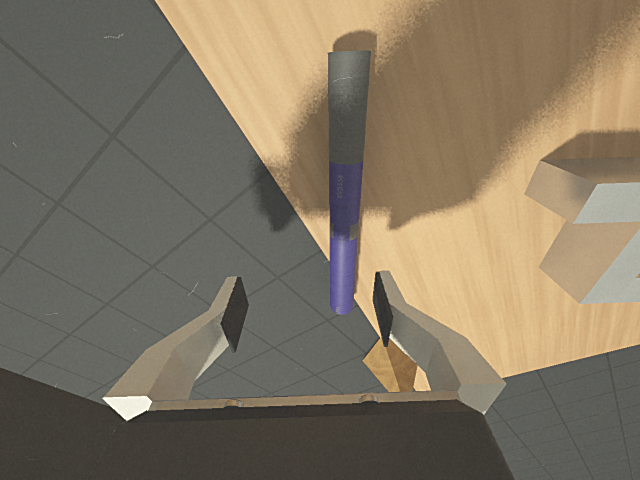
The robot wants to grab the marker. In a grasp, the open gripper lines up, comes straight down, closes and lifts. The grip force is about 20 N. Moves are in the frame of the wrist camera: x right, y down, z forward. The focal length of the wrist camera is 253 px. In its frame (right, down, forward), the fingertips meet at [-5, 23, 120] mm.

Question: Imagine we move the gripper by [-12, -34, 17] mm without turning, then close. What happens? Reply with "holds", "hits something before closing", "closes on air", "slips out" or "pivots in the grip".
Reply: hits something before closing

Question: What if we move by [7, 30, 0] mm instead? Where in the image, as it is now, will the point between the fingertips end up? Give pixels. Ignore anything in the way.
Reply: [323, 350]

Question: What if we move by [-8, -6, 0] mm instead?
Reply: [292, 275]
